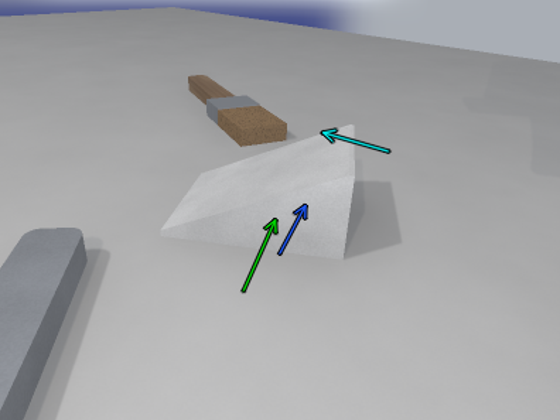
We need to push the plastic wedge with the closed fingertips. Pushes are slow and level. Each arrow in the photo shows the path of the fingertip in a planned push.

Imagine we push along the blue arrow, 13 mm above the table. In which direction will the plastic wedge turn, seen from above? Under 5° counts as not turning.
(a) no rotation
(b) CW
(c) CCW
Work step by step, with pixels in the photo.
The push goes from (279, 253) to (305, 205).
In the photo, it goes mostly up.
The center of mass is at (285, 191).
The push's line passes right of the center of mass.
Pushing up, right of the center of mass, turns it counterclockwise.
Answer: c
